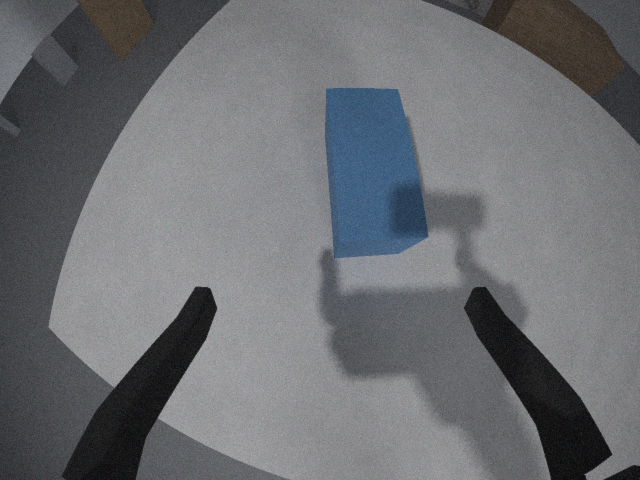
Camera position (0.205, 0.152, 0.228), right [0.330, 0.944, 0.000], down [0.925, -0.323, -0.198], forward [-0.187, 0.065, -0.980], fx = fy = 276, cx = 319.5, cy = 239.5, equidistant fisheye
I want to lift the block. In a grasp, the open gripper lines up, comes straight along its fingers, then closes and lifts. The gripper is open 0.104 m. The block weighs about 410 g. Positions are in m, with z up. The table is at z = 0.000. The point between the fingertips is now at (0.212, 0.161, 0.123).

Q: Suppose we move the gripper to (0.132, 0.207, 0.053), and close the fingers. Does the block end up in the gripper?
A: Yes
